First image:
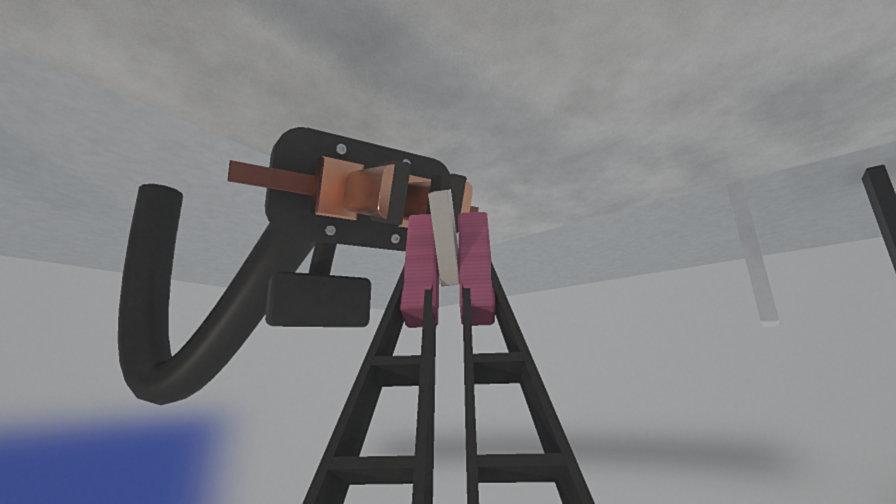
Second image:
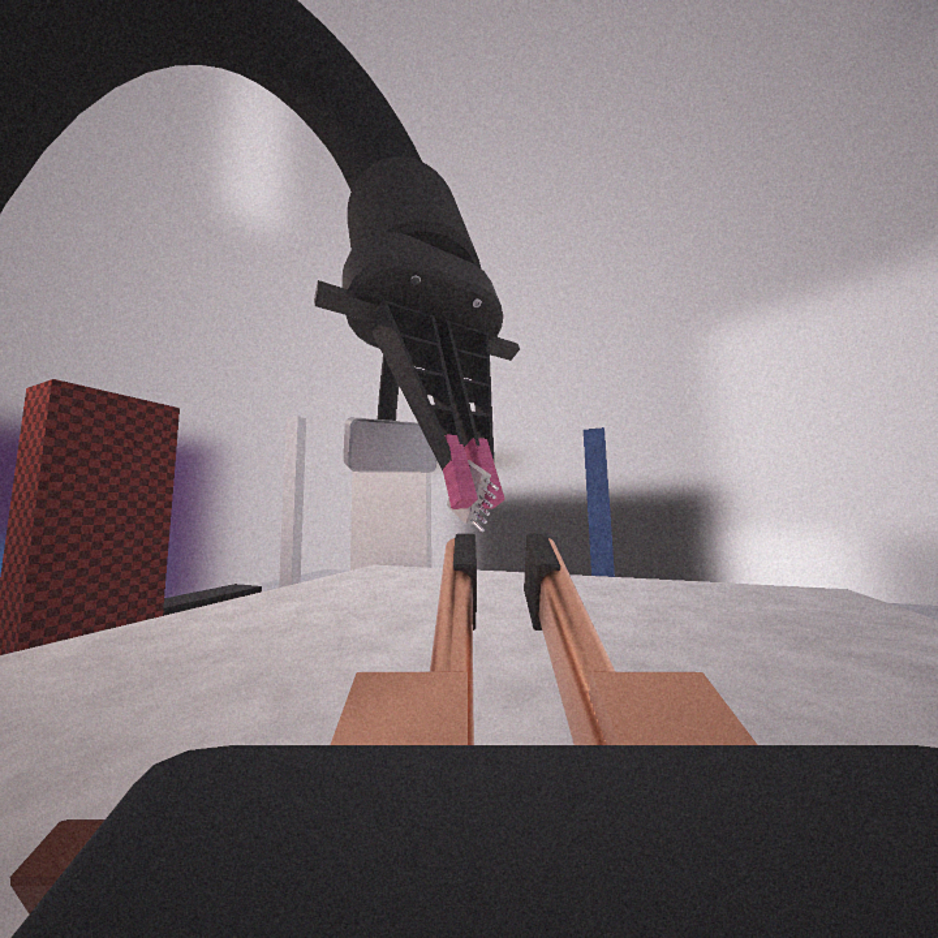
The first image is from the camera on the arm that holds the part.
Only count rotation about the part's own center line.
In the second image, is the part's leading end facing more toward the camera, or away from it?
Toward

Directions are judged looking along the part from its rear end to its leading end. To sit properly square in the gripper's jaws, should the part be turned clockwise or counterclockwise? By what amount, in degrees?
5 deg clockwise

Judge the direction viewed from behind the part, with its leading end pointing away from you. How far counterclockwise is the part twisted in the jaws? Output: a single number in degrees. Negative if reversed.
5

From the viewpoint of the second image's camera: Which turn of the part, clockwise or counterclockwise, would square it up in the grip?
Counterclockwise
